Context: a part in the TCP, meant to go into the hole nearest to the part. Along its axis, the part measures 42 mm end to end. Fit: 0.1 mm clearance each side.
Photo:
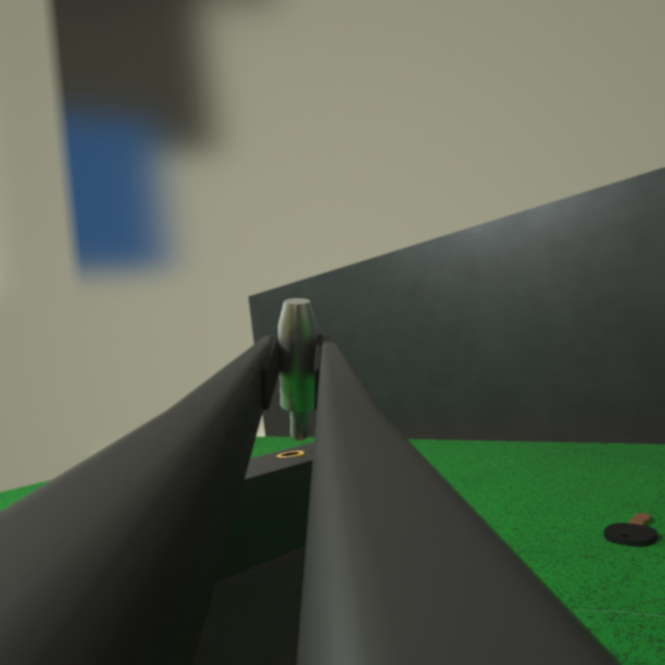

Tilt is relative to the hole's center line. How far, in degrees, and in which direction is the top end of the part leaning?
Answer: 5.0° to the right
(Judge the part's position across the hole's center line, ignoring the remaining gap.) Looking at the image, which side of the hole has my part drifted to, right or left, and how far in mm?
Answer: Right, 3 mm
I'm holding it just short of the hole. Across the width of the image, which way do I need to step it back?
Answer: To the left.
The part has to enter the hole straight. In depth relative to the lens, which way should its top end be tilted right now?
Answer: Away from the lens
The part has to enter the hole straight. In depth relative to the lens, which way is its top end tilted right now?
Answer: Toward the lens
